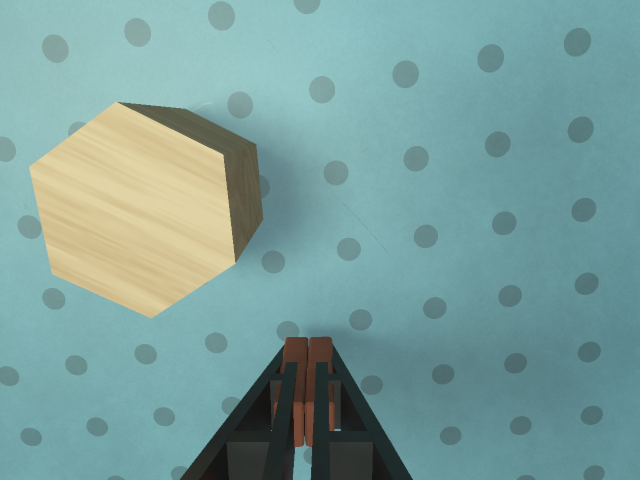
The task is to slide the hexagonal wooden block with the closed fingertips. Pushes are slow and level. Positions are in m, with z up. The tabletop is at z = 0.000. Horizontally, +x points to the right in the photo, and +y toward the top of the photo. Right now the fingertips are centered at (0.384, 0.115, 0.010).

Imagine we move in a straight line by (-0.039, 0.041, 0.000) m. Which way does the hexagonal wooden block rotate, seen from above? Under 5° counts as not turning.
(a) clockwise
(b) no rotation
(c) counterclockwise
a

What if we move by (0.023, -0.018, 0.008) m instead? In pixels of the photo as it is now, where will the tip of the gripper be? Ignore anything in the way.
(392, 430)
